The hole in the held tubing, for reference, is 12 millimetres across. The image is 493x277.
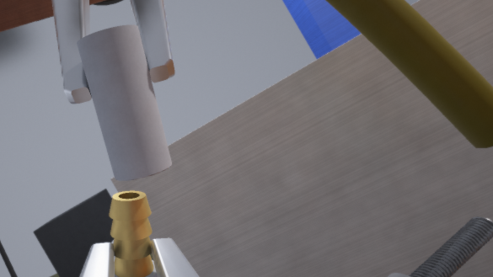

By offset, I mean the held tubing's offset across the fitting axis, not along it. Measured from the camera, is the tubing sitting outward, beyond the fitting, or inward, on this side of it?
Inward
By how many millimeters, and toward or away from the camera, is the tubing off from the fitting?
2 mm toward the camera.
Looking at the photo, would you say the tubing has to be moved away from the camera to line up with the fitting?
Yes
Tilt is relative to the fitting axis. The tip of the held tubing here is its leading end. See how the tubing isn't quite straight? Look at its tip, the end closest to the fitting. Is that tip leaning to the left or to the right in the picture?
Right
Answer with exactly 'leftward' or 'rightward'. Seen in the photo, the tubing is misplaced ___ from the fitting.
rightward
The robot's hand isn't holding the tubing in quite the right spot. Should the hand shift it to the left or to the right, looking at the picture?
It should shift it to the left.
